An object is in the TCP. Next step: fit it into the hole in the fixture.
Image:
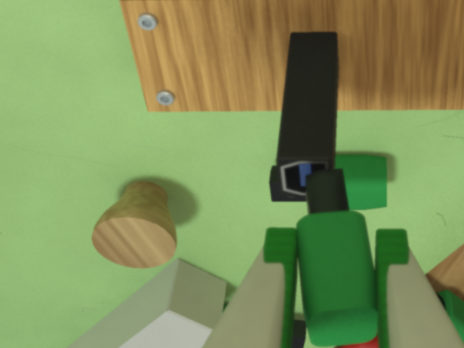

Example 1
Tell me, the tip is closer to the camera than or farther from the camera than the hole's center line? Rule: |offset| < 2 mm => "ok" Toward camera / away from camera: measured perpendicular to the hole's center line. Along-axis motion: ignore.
ok
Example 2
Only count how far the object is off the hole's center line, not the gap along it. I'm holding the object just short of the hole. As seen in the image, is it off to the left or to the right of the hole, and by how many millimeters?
To the right, 4 mm
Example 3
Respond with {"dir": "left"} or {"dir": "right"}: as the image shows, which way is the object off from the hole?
{"dir": "right"}
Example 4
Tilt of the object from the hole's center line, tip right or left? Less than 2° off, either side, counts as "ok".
Left
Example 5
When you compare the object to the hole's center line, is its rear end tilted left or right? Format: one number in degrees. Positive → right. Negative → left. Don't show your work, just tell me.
+8
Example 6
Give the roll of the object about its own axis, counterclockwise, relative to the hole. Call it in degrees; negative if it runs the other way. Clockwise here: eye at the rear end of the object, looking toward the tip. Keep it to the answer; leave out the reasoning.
-3
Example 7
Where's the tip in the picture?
[323, 182]
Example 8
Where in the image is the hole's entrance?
[305, 178]
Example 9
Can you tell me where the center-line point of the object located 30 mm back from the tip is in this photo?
[342, 317]
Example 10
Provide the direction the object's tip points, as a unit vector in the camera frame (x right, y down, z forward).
[-0.12, -0.65, 0.75]
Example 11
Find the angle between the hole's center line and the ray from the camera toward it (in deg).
49°
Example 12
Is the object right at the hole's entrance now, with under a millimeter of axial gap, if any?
Yes
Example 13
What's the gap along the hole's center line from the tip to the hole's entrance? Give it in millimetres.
1 mm
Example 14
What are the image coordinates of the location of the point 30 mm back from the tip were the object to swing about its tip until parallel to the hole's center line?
[316, 317]
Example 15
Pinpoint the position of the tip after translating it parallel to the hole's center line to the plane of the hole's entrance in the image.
[323, 179]
